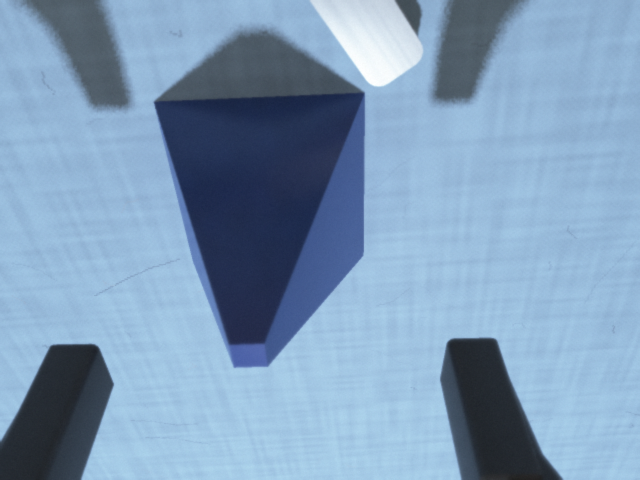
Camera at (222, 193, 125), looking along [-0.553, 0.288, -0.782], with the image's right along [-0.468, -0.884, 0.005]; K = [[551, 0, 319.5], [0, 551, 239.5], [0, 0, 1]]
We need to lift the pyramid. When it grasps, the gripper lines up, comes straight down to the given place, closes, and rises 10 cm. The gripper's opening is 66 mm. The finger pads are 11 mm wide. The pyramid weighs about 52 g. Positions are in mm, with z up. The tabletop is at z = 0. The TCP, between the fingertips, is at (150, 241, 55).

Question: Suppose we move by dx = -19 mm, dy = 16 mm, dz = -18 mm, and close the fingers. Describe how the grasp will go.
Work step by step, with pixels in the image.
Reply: Open fingertips: (130, 369) and (393, 365)
Their height above the table: 37 mm
Way in: clear.
Between the pads: nothing. They close 13 mm to the side of it.
Answer: The fingers miss it, and close on air.
